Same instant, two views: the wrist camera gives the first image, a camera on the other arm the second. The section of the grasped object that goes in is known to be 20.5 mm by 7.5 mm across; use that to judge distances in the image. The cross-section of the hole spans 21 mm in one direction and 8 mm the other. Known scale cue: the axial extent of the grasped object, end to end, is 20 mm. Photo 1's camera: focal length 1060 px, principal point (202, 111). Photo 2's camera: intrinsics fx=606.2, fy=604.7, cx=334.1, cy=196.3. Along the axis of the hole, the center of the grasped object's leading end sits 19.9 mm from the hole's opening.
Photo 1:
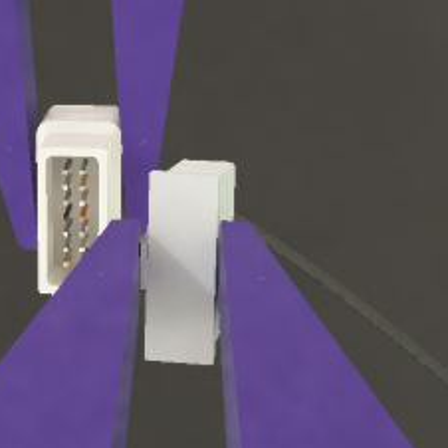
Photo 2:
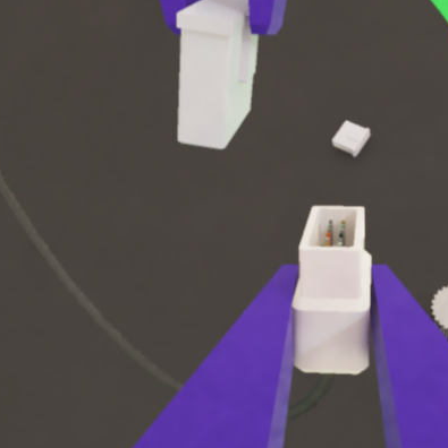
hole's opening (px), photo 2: (334, 226)
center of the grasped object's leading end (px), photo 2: (216, 125)

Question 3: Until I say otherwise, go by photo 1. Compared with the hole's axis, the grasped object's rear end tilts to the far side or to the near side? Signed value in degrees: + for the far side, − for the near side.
-8

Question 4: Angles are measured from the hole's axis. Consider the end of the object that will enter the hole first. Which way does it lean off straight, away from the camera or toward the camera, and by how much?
Away from the camera, 8°
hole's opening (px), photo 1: (72, 222)

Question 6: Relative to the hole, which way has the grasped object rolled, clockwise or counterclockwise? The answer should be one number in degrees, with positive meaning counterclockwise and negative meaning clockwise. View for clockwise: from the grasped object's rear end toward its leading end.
0
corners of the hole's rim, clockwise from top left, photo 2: (318, 208), (357, 208), (353, 247), (307, 246)

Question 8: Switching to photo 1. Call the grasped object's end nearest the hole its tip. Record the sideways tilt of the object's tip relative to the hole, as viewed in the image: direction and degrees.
Right, 10°
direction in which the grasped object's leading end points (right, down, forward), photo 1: [0.14, -0.07, 0.99]
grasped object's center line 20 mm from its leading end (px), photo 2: (224, 5)
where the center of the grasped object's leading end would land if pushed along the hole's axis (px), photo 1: (202, 192)

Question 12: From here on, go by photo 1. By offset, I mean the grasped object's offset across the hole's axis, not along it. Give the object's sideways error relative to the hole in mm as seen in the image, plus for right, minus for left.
+19.0 mm

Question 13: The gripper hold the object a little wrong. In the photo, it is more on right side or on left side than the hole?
Right side

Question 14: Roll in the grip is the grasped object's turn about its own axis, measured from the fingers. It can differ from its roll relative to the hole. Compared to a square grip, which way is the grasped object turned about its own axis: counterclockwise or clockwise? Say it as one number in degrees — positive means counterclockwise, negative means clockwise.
-1
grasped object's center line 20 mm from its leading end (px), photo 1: (181, 269)

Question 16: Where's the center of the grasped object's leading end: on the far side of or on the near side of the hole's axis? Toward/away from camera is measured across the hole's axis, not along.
near side

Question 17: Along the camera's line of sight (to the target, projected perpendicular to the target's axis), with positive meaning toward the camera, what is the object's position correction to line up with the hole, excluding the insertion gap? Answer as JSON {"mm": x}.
{"mm": -7.7}
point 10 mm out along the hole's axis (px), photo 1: (65, 245)
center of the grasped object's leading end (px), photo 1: (205, 236)
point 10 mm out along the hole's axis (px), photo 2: (334, 174)
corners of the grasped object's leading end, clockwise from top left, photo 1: (179, 159), (235, 162), (230, 313), (175, 310)
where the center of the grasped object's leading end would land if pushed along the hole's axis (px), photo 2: (223, 233)

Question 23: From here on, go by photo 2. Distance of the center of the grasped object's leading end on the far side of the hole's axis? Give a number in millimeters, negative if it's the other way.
-1.9
